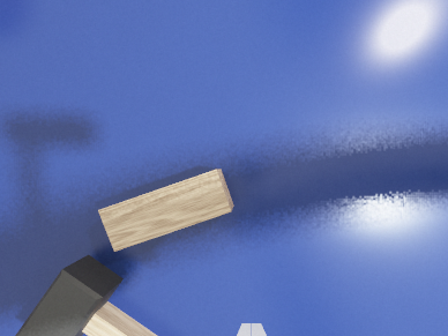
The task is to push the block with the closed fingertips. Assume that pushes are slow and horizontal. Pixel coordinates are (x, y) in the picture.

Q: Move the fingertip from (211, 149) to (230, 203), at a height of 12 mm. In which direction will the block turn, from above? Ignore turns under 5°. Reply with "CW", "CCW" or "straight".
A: CW

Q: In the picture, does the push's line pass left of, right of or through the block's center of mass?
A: Right of it

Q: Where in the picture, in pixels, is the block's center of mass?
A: (171, 207)

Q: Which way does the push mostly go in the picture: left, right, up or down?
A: down
